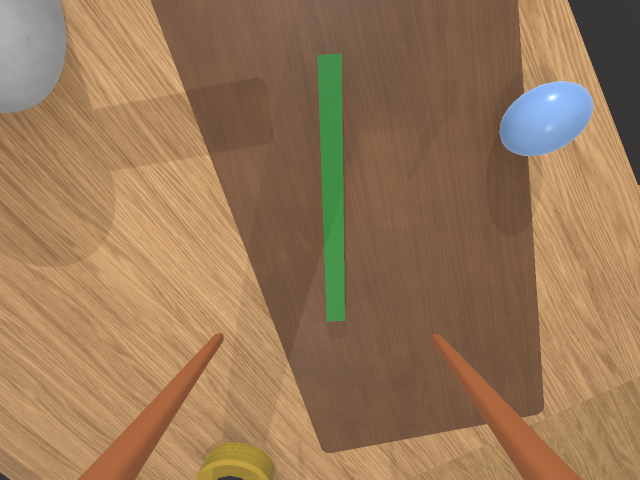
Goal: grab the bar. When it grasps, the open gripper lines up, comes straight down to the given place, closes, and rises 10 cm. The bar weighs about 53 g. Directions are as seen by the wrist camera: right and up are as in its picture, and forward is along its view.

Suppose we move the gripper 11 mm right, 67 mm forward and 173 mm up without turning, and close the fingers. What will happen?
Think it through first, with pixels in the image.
Open fingertips: (276, 70) and (400, 66)
Their height above the table: 4 mm
Way in: clear.
The fingers overlap it by 13 mm from their tips.
Width at the pads: 16 mm
Once gripped, the pads press on it head-on.
Weight: about 53 g
Center of mass: (332, 205), 102 mm horizontally from the middle of where it's gripped
The pads can hold that.
Answer: It's held firmly, and lifts cleanly.

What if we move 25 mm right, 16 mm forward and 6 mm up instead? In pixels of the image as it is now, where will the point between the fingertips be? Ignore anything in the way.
(372, 312)

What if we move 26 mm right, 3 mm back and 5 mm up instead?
(385, 328)

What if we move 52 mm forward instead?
(324, 303)

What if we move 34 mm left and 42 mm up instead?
(250, 243)

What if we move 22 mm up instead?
(326, 289)

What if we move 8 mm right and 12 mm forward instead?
(341, 327)

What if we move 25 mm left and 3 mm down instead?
(269, 344)

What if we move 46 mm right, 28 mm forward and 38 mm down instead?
(404, 382)
